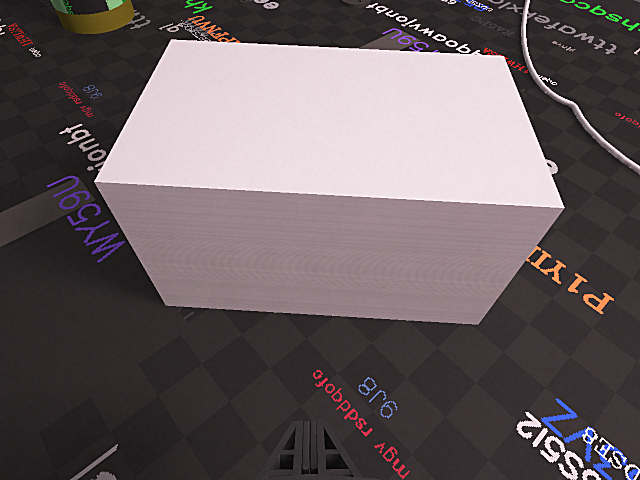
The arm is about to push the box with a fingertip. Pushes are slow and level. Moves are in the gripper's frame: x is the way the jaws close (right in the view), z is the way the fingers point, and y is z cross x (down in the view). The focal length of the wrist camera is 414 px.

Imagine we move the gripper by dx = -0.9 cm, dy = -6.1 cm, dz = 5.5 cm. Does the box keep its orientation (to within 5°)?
No.
